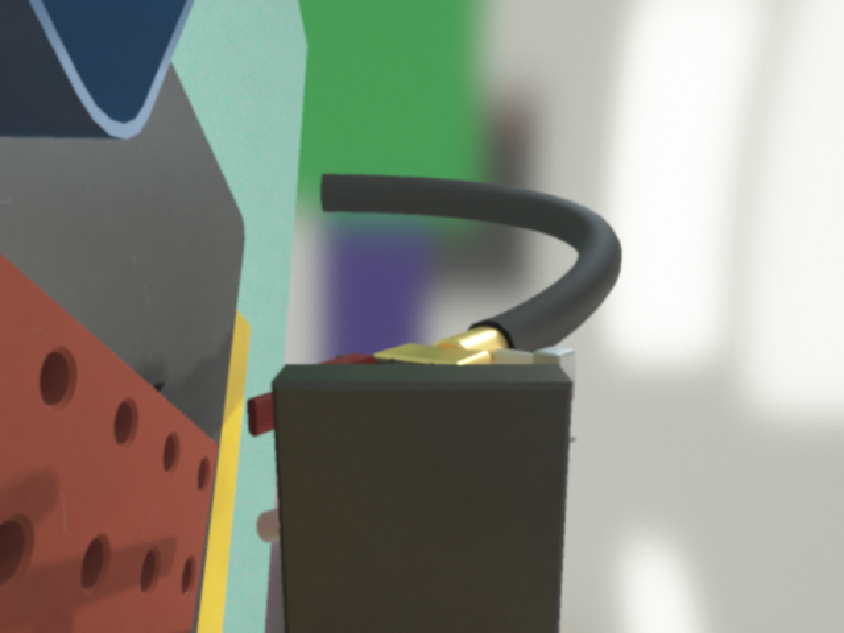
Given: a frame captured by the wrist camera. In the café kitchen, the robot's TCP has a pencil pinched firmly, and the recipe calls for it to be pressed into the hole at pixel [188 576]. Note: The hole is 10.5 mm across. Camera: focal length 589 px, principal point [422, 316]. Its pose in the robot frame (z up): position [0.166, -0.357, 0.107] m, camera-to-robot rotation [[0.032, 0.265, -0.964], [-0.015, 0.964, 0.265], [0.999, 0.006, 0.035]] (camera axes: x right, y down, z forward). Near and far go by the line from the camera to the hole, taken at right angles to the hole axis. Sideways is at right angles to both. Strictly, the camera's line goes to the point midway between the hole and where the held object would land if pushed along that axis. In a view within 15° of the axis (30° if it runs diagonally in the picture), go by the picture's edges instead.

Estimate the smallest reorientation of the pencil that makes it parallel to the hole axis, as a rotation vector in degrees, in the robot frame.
[-28, -19, 0]
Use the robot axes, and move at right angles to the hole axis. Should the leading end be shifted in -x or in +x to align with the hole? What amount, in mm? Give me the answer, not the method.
+x, 9 mm
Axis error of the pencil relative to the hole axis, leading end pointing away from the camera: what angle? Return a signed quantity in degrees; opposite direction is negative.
32
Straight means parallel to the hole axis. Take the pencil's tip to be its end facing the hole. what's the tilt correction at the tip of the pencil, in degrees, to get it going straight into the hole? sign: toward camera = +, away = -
+32°
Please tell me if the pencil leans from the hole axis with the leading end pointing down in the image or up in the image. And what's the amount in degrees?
down, 10°
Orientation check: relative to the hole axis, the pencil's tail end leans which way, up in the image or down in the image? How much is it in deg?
up, 10°
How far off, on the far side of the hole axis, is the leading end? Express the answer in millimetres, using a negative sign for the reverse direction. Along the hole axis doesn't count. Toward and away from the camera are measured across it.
1
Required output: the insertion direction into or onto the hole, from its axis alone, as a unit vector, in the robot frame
[0.00, 0.00, -1.00]
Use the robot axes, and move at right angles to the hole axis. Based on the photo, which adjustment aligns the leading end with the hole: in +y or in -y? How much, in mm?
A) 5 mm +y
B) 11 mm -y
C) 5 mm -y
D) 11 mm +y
D
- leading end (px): [265, 527]
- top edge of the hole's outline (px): [191, 558]
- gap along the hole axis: 22 mm
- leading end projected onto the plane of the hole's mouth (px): [195, 528]
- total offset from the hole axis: 14 mm
